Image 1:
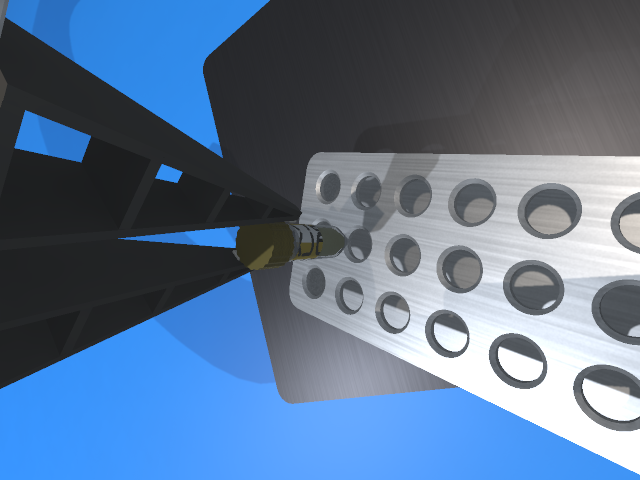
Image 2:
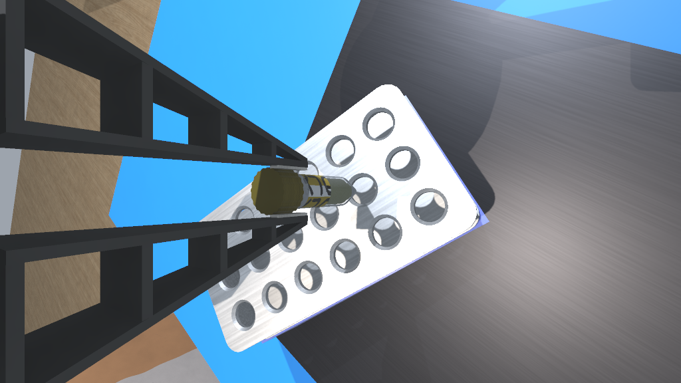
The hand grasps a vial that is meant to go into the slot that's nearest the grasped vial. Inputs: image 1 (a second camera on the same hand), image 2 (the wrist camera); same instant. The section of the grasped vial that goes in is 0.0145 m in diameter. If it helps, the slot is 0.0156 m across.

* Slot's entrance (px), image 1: (357, 244)
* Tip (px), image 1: (345, 241)
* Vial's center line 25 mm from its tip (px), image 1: (315, 242)
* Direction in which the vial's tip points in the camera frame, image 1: [0.57, 0.00, 0.82]
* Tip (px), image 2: (353, 191)
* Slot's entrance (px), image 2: (361, 190)
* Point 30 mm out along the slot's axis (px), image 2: (338, 183)
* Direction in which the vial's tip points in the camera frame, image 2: [0.57, 0.00, 0.82]
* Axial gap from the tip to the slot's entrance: 10 mm
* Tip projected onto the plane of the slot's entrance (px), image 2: (360, 193)
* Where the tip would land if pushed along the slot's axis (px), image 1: (359, 241)
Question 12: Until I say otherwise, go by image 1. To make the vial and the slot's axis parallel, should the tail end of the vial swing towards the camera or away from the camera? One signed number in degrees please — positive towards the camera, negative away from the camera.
-11.1
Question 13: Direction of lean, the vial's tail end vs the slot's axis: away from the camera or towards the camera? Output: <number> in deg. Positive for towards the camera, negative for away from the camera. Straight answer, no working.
11.1
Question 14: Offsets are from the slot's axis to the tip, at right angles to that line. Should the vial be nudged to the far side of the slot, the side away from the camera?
Yes
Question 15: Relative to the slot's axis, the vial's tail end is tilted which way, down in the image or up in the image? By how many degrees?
2.1° down
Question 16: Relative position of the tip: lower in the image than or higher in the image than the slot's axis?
Higher
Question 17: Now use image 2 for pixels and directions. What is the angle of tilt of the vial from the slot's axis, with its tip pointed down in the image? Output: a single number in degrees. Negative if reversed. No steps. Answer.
-7.8
